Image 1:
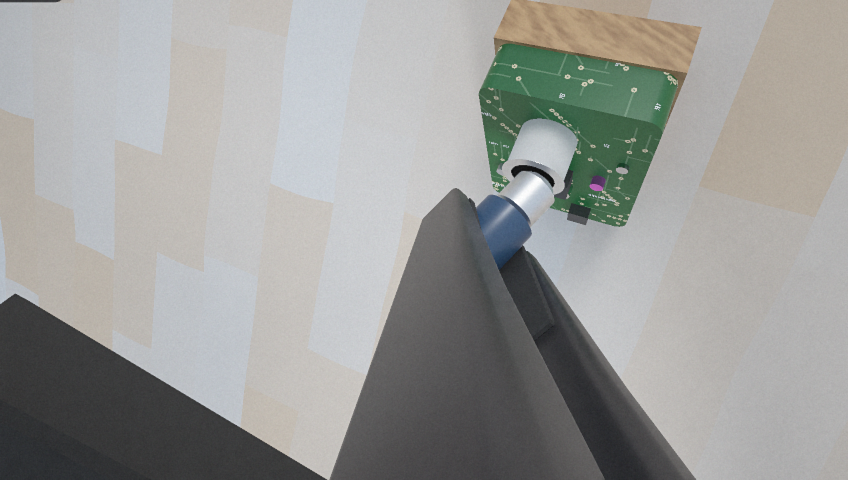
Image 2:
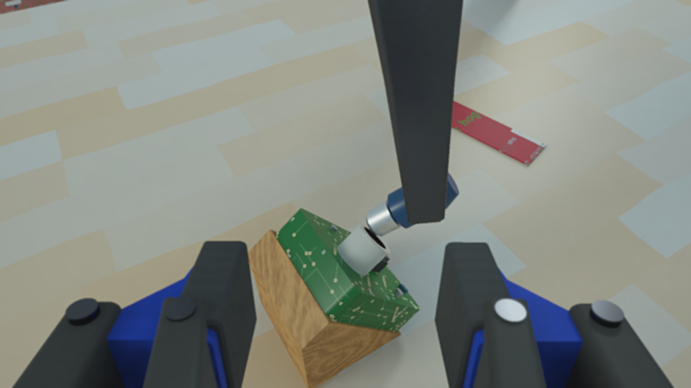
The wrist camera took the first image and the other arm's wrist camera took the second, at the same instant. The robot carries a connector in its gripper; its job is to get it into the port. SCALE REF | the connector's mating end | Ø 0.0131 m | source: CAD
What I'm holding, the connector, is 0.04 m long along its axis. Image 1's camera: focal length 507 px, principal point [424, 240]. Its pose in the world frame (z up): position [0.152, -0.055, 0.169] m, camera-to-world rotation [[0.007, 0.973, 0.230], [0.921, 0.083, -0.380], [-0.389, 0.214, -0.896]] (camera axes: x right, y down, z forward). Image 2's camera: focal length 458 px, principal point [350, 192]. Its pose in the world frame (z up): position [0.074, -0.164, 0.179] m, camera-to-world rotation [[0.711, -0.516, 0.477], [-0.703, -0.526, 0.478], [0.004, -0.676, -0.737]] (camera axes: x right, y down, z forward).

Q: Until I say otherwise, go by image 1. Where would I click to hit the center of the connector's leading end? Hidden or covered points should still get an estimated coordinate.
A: [540, 183]

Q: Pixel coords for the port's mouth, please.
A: [532, 177]

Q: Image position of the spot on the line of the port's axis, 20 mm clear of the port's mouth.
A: [509, 235]

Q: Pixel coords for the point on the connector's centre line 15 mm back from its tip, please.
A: [506, 219]

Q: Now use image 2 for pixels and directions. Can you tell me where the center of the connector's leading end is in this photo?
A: [371, 224]

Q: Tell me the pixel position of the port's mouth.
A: [374, 237]

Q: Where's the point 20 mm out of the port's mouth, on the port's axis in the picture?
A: [406, 206]

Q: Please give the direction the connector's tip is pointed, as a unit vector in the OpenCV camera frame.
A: [-0.80, 0.46, 0.39]

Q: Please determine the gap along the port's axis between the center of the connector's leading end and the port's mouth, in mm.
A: 3

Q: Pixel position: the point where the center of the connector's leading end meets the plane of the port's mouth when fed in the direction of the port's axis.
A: [366, 230]

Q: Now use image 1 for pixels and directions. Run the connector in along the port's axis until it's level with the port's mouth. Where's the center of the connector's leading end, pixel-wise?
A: [544, 174]

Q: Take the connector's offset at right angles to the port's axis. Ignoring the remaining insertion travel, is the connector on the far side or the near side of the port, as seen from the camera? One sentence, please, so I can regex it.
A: It is on the near side.

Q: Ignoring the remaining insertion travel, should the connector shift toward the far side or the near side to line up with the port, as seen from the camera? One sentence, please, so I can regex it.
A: It should shift toward the far side.

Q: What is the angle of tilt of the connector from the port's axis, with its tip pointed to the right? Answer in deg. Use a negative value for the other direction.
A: 21

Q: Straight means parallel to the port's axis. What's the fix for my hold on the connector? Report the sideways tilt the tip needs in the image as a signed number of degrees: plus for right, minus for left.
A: -21°

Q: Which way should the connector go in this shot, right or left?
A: It should go left.

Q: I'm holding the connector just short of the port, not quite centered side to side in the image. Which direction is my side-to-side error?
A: Rightward.

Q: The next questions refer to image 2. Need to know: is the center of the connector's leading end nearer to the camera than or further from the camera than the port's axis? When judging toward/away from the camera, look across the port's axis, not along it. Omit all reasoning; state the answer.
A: Nearer

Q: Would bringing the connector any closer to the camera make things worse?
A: Yes

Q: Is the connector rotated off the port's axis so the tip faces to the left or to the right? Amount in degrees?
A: 16° left

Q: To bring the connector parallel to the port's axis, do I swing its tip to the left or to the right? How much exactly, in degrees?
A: 16° right
